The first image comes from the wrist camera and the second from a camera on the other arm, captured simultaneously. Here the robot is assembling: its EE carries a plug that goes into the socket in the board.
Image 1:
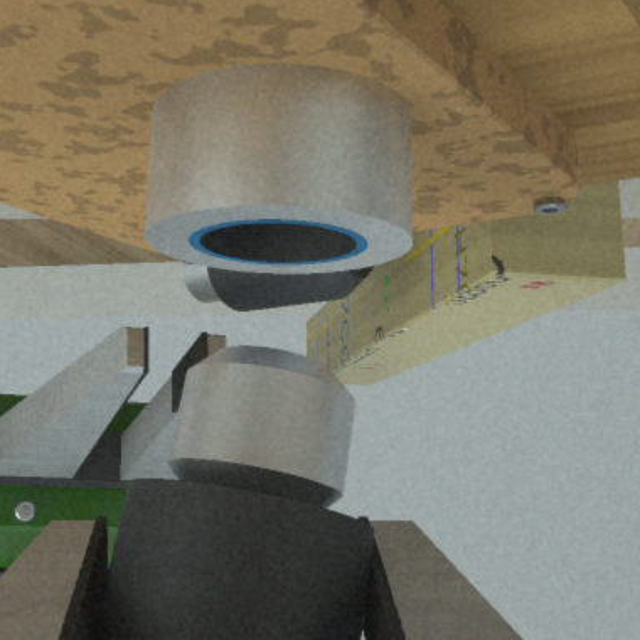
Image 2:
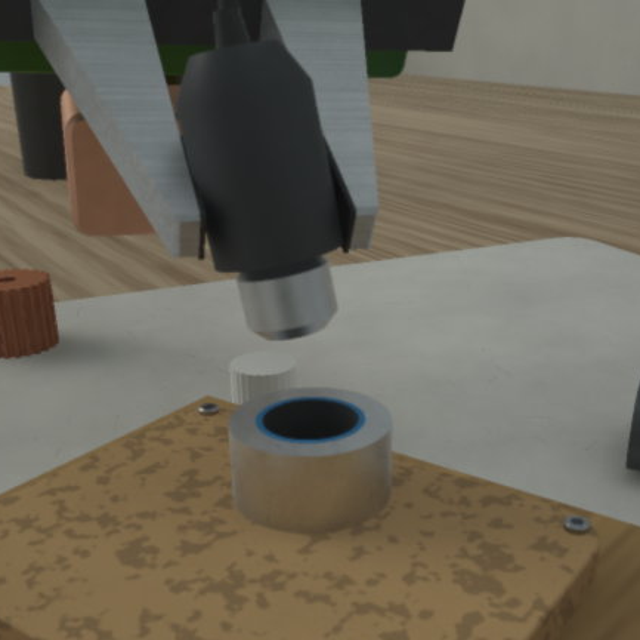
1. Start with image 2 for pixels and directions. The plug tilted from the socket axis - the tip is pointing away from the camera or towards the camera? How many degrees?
Towards, 5 degrees

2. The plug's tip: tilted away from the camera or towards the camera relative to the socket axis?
Towards

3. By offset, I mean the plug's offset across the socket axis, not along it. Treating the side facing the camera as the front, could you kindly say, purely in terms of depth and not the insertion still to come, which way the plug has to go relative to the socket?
Toward the front

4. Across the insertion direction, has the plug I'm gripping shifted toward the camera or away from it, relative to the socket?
It has shifted away from the camera.

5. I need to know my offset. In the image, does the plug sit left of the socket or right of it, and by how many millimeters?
Left of it, 2.3 mm

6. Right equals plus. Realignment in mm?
2.3 mm

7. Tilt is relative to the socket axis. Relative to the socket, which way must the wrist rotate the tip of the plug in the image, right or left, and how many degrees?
Left, 10 degrees

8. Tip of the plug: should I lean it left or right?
Left.

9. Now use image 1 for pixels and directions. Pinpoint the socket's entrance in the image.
[277, 244]

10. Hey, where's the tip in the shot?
[274, 364]

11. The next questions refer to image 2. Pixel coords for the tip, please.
[295, 330]

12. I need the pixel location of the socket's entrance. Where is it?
[310, 419]

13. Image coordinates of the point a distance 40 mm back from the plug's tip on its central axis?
[246, 104]

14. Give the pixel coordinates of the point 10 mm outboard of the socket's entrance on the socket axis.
[309, 367]

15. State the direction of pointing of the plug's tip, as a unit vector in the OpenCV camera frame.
[0.18, 0.93, 0.32]

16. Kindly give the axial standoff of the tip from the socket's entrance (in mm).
14.5 mm

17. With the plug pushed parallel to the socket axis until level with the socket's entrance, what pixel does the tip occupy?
[298, 403]

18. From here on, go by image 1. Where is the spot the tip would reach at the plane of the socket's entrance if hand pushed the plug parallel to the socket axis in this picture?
[278, 225]

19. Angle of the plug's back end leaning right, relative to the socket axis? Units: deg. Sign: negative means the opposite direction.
-8

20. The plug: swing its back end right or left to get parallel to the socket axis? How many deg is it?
Right, 8 degrees
